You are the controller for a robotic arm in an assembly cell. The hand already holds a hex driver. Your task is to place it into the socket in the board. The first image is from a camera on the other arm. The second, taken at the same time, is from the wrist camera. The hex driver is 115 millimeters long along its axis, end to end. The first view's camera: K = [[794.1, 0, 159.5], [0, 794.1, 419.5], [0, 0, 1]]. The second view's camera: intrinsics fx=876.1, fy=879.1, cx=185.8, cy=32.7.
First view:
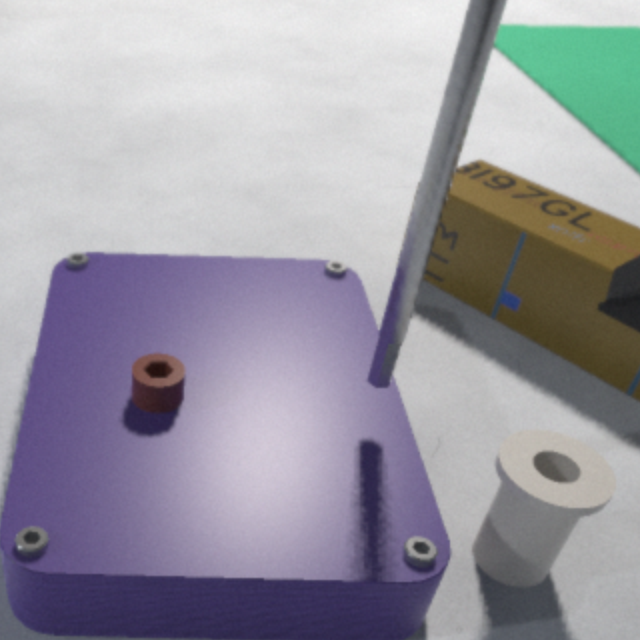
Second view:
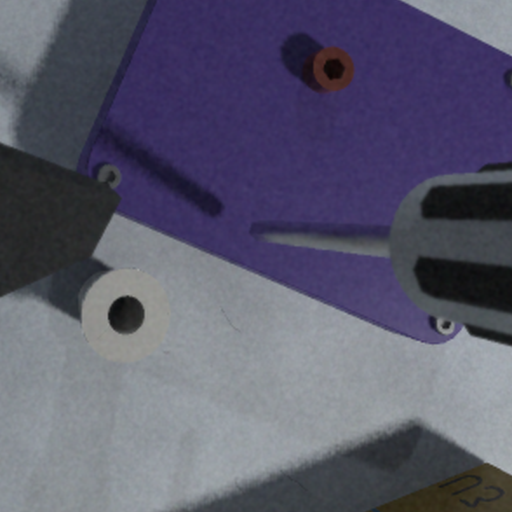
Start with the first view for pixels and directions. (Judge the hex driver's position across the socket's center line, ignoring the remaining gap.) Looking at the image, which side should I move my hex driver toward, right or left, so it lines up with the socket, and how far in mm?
Left, 38 mm
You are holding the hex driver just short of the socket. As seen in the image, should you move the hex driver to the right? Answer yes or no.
No
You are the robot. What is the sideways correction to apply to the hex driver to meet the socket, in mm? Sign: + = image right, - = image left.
-38 mm
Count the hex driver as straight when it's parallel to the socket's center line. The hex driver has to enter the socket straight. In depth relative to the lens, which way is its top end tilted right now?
Toward the lens
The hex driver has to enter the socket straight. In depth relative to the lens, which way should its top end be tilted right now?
Away from the lens
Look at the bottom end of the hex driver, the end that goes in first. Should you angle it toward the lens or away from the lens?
toward
